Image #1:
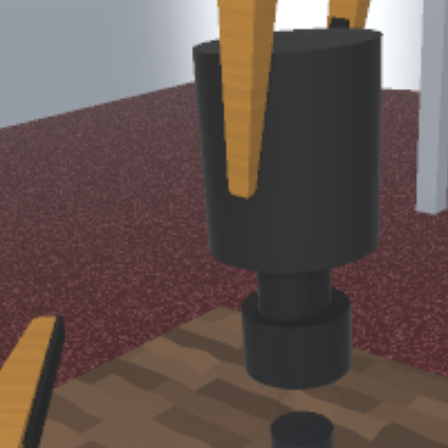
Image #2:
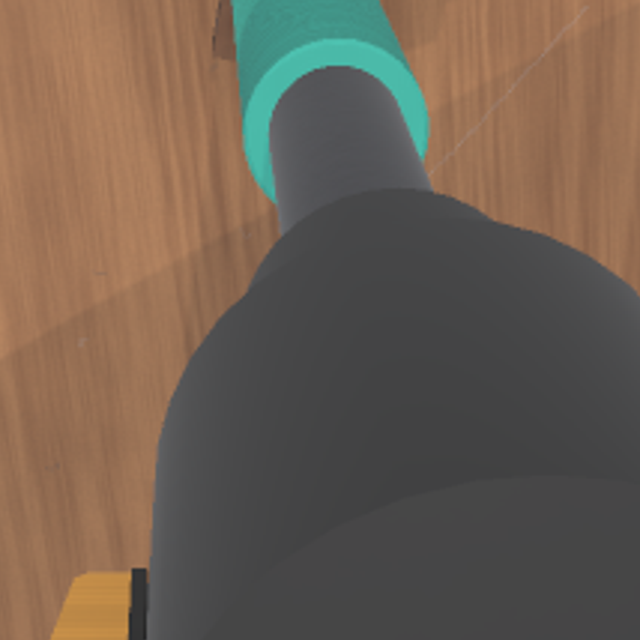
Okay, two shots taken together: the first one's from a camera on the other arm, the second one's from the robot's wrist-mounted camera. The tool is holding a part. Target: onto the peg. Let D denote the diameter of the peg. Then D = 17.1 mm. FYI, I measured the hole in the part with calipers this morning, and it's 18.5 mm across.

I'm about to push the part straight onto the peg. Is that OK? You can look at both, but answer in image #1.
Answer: Yes. It's lined up and straight, so guide it straight on.

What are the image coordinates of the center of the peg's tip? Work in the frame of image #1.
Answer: [301, 427]

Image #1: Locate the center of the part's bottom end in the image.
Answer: [297, 363]

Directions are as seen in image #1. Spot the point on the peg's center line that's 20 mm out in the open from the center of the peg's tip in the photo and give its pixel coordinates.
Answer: [299, 363]

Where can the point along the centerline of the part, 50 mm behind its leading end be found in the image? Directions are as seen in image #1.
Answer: [290, 175]

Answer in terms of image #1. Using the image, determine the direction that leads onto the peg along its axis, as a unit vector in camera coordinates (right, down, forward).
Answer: [0.08, 0.89, 0.44]

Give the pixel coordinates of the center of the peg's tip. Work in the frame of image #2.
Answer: [374, 279]

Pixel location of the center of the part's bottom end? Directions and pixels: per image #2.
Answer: [391, 339]

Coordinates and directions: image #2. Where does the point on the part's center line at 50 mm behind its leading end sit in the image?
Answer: [455, 584]

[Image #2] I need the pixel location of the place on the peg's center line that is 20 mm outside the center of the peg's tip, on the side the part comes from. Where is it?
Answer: [391, 346]

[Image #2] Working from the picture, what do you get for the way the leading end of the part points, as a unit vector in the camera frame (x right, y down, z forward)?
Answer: [0.00, -0.45, 0.89]

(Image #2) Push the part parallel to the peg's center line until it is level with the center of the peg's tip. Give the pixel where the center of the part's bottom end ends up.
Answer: [374, 273]

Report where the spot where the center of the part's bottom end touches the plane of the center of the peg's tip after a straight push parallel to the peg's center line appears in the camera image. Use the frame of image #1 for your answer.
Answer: [299, 427]
